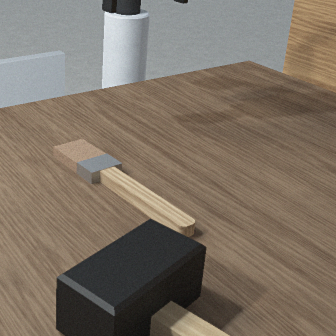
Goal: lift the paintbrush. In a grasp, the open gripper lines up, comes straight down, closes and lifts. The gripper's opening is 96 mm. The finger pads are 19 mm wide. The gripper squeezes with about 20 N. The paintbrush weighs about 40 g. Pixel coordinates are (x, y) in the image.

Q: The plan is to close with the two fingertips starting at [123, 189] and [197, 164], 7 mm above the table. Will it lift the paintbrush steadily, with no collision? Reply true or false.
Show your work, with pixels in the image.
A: Way in: a finger hits the paintbrush at [115, 182].
Answer: false
